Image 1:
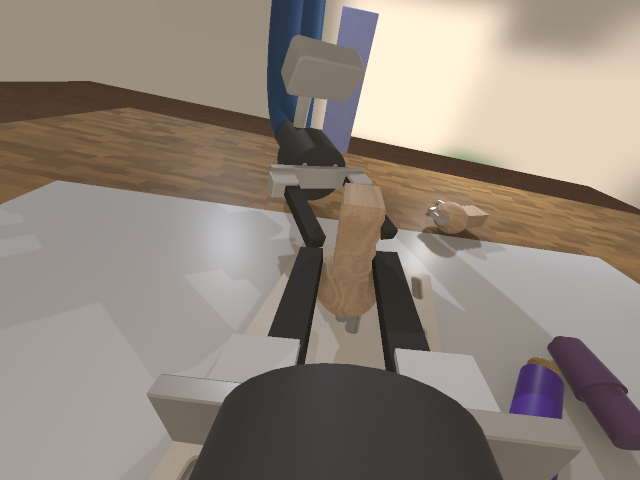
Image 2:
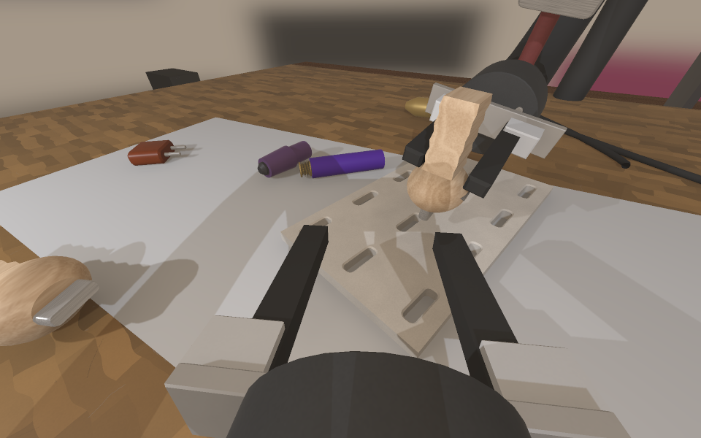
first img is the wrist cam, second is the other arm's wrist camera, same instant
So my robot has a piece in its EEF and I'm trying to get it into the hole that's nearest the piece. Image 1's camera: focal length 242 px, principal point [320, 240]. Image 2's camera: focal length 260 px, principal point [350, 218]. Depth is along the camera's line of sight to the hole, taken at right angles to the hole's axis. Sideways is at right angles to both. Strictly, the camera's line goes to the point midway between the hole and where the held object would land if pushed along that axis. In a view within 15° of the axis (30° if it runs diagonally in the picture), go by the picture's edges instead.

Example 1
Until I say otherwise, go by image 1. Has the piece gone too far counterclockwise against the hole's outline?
Yes
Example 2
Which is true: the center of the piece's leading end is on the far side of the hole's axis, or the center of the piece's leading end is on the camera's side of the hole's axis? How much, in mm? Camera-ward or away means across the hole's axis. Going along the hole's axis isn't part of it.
camera's side, 6.5 mm
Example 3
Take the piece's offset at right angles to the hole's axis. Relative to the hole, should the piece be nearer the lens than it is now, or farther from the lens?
Farther
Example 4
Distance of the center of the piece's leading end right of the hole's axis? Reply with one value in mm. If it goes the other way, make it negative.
-9.6
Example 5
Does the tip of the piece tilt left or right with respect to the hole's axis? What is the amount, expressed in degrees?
right, 5°
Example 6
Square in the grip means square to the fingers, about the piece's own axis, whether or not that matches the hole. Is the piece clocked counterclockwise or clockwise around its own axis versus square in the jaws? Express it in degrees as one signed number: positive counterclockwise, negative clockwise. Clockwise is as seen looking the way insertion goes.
0
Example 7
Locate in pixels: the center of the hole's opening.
[353, 317]
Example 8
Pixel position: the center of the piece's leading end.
[341, 307]
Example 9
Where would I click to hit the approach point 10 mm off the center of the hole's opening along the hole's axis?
[357, 307]
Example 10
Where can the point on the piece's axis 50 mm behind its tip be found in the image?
[353, 243]
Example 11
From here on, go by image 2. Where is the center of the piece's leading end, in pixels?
[428, 211]
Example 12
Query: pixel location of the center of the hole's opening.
[410, 221]
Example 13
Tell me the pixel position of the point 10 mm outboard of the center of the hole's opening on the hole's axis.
[411, 211]
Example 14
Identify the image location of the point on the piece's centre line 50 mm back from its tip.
[451, 145]
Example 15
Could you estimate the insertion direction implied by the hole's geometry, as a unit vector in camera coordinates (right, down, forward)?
[0.01, 0.78, 0.62]
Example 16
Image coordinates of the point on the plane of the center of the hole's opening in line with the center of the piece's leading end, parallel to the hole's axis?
[425, 224]
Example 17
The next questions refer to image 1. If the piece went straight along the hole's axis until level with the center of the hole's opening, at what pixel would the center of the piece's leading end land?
[337, 318]
